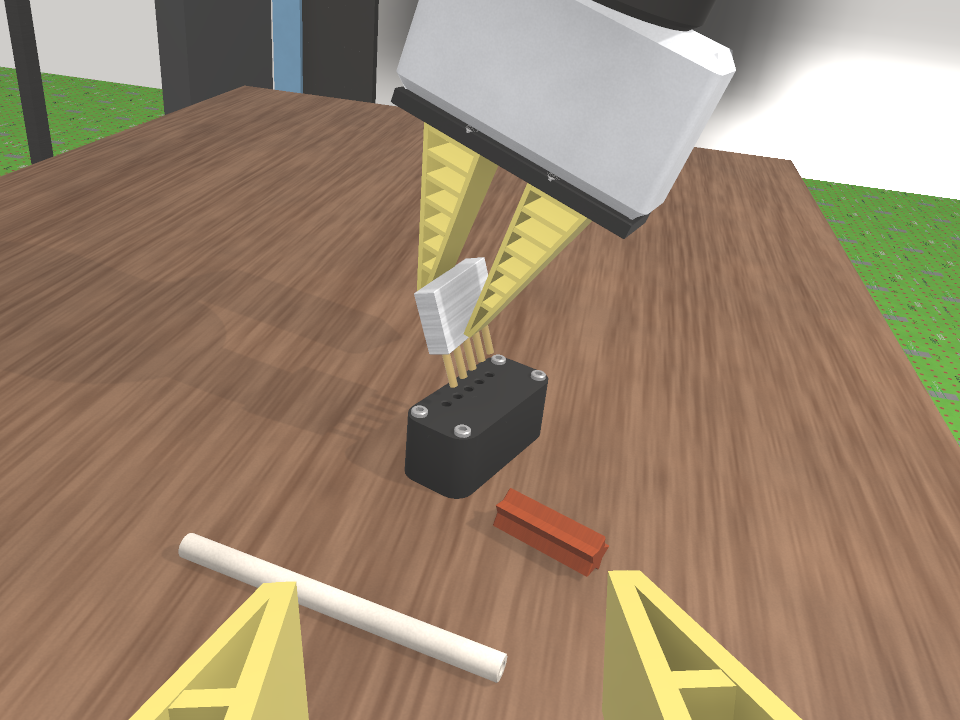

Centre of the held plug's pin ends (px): (472, 368)
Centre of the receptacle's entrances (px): (468, 388)
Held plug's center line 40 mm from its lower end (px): (450, 276)
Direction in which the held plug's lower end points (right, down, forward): [0.21, 0.91, 0.36]
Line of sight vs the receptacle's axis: 60°
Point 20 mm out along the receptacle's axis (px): (472, 346)

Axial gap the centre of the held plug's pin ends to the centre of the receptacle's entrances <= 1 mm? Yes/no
No
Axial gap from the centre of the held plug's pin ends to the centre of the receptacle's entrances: 11 mm
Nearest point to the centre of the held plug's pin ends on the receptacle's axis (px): (470, 365)
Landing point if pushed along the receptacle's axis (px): (470, 392)
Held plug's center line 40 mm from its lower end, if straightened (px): (481, 278)

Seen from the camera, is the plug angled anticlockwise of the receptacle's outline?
Yes

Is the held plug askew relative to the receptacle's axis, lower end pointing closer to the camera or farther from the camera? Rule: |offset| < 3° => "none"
Closer

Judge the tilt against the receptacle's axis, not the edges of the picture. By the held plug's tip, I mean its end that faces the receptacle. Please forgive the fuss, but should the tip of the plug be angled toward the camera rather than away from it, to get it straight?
No

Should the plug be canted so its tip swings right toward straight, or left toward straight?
Left

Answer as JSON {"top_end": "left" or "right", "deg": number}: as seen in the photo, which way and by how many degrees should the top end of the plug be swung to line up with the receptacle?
{"top_end": "right", "deg": 18}

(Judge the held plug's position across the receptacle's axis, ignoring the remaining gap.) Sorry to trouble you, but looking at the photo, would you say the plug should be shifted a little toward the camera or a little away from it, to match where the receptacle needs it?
away
